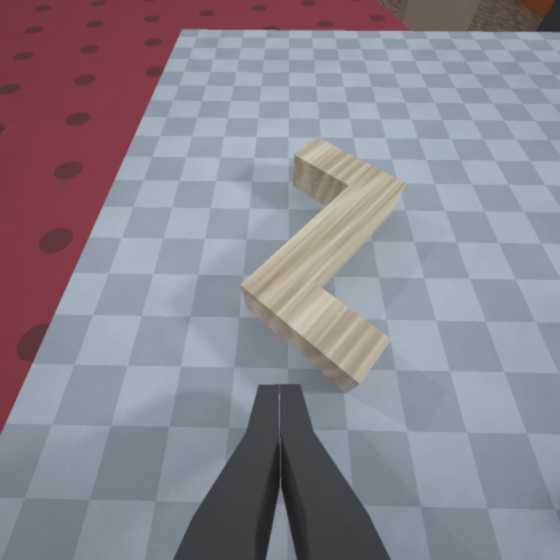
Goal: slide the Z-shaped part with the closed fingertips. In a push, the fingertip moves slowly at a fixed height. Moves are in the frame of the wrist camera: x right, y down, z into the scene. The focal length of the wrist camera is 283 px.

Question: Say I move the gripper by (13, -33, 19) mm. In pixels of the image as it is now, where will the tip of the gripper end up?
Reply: (309, 308)

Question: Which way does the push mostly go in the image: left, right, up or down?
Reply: up

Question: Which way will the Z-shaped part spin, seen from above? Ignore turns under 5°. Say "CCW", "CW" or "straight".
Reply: straight
